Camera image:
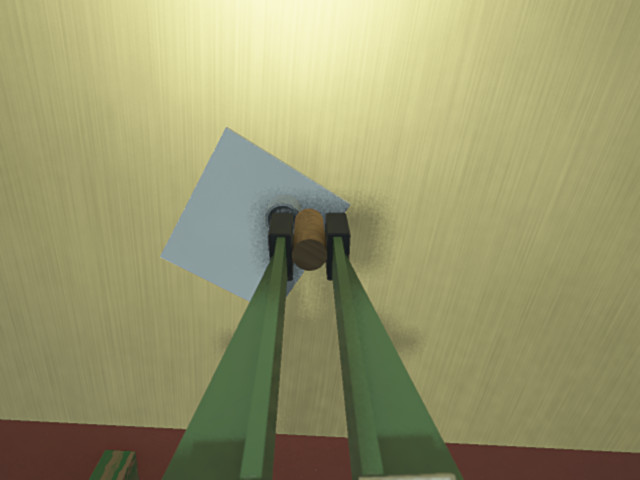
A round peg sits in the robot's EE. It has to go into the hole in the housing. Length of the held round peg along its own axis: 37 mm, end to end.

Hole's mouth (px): (282, 219)
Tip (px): (309, 221)
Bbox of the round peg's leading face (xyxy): [295, 208, 323, 235]
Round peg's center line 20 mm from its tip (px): (309, 238)
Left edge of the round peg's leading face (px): (295, 220)
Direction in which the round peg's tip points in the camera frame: [-0.03, -0.41, 0.91]
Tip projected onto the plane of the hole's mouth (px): (309, 220)
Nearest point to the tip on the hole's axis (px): (282, 221)
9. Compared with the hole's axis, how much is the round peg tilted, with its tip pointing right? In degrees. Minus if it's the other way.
0.0
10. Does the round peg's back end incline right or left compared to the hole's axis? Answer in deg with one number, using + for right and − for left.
0.0
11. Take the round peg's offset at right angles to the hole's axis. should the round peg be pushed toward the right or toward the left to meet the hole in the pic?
toward the left
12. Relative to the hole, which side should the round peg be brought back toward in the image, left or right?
Left
